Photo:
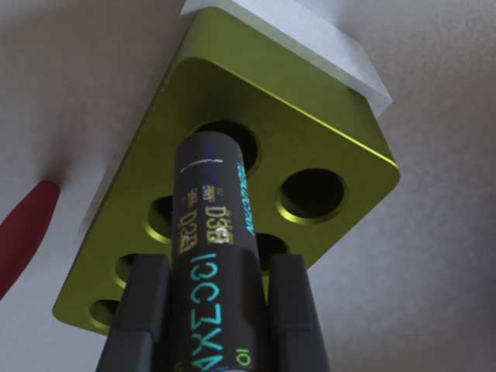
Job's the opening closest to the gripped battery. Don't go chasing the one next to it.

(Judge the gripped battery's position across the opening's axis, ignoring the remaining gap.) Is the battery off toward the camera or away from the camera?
toward the camera
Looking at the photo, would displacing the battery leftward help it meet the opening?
No
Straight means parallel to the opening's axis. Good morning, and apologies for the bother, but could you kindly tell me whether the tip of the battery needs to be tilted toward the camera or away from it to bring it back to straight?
Away
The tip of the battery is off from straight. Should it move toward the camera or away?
away
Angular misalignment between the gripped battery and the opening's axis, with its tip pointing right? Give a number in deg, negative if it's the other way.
-8
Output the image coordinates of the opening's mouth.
(222,154)
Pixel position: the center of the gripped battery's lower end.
(208,158)
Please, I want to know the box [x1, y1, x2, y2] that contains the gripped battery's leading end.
[174, 130, 241, 183]
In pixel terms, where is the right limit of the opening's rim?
(257,158)
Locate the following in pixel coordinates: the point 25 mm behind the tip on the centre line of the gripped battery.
(212,217)
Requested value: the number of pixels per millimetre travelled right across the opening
3.0
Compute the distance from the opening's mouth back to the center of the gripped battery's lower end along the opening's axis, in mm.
7.6
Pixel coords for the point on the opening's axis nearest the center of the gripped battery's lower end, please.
(221,167)
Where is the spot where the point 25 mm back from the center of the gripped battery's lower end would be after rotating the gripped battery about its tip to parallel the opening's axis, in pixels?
(200,212)
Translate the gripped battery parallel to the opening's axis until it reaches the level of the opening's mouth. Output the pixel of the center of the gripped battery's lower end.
(210,144)
